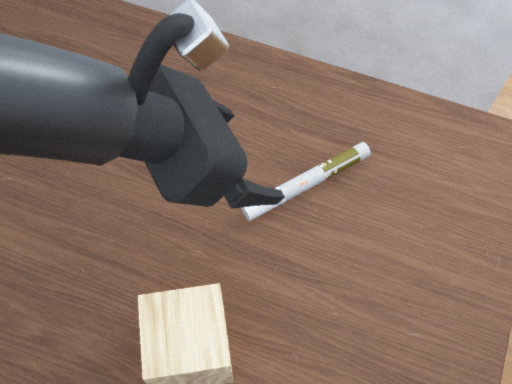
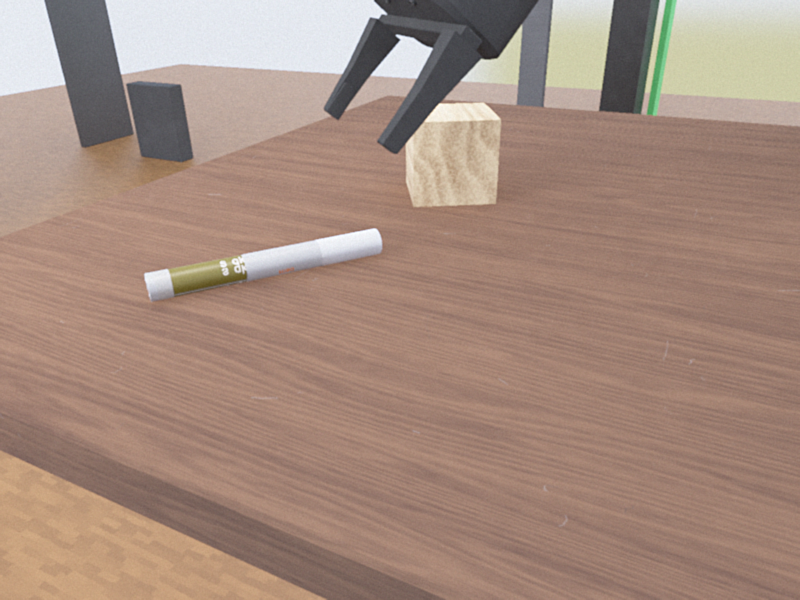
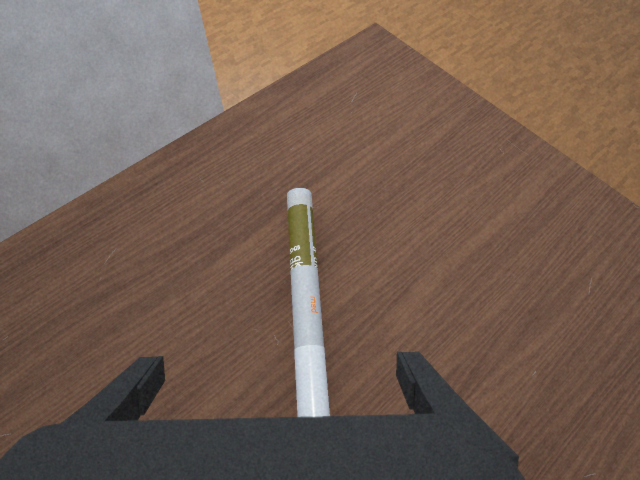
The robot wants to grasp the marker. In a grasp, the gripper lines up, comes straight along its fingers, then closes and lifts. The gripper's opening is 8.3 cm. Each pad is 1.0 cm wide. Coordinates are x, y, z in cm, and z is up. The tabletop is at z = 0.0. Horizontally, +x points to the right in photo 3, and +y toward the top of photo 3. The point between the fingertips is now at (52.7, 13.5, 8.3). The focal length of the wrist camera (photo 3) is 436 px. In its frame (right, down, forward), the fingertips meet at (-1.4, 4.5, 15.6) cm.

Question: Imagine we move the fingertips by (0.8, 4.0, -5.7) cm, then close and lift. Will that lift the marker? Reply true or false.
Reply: false

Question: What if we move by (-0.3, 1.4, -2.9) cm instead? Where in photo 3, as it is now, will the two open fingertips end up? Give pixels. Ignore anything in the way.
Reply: (183, 349) and (375, 346)

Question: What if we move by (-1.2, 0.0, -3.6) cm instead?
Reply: (160, 386) and (353, 382)
